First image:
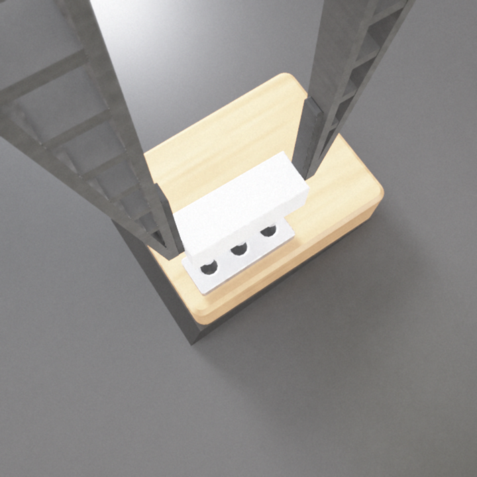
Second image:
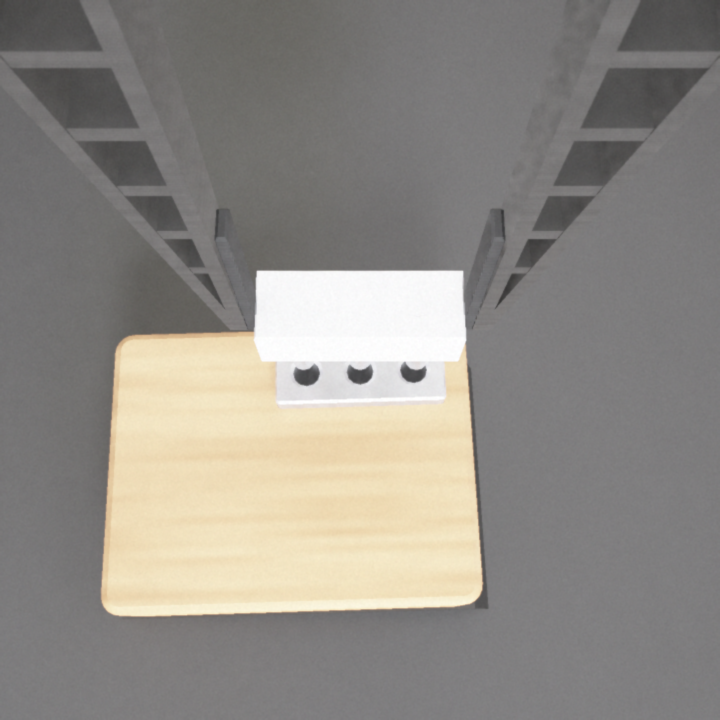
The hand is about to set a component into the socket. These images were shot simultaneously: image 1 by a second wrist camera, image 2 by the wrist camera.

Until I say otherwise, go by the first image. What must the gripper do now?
It's lined up and straight, so guide it straight in.
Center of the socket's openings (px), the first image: (238, 246)
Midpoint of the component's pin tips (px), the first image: (238, 238)
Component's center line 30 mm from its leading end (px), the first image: (238, 205)
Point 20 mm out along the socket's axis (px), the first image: (238, 227)
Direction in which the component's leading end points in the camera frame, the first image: [0.00, 0.30, 0.95]
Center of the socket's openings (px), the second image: (360, 370)
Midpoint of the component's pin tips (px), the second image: (359, 358)
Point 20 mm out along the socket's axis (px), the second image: (360, 342)
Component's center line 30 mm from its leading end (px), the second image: (359, 308)
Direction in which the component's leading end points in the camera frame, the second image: [0.00, 0.30, 0.95]
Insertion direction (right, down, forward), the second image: [0.00, 0.30, 0.95]
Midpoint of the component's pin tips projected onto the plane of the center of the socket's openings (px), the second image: (359, 371)
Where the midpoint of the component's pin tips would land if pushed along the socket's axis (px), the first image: (238, 246)
